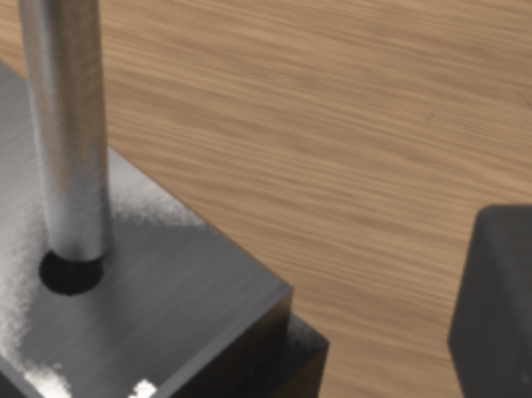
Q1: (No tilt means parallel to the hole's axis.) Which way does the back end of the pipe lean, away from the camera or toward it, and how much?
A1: Away from the camera, 6 degrees.
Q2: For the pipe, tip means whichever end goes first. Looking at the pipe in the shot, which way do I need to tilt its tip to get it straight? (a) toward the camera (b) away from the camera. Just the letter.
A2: b
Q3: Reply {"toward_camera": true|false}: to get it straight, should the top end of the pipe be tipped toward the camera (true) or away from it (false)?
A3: {"toward_camera": true}
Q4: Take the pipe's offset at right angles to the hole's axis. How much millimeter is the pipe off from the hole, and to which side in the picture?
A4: 2.3 mm to the right
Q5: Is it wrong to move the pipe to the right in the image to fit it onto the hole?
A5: Yes
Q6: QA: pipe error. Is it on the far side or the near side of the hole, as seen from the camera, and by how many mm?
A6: Far side, 5.2 mm
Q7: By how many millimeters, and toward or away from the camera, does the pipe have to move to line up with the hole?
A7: 5.2 mm toward the camera.
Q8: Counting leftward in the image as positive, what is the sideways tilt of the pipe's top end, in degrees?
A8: -3°
